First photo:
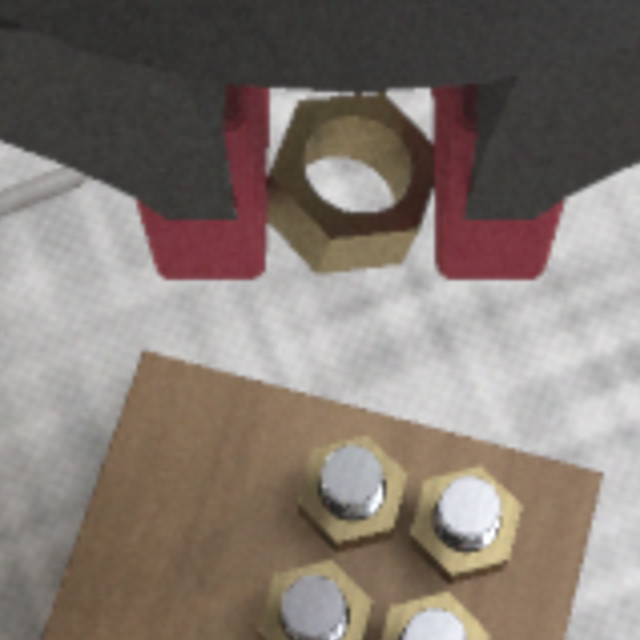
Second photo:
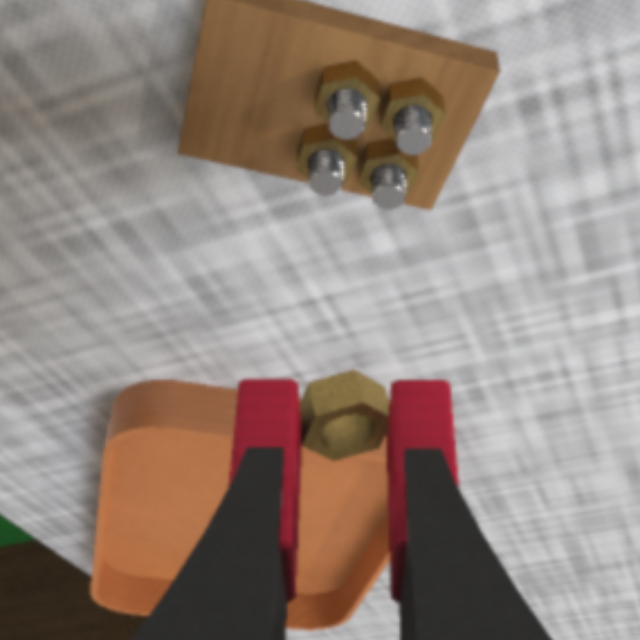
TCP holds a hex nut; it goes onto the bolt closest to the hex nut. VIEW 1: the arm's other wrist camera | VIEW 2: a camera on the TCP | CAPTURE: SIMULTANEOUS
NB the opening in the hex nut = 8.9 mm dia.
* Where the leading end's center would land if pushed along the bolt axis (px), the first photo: (345, 446)
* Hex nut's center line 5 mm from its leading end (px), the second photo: (346, 423)
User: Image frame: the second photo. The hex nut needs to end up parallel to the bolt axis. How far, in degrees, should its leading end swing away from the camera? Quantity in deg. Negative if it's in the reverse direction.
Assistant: -3
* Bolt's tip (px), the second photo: (346, 125)
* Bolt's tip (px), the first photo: (352, 474)
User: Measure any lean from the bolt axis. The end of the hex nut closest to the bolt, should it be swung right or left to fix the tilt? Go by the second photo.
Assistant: It should be swung right.
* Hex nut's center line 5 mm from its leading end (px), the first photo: (354, 174)
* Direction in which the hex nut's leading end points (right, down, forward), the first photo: [-0.20, 0.41, 0.89]
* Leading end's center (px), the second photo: (340, 398)
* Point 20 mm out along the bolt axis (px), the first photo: (352, 427)
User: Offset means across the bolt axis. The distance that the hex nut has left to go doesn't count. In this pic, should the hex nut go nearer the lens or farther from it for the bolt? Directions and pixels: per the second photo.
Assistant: Farther
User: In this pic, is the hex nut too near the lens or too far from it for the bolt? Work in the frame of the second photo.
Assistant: Too near
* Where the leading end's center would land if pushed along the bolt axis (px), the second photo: (342, 111)
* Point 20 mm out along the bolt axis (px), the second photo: (346, 188)
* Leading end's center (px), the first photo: (342, 203)
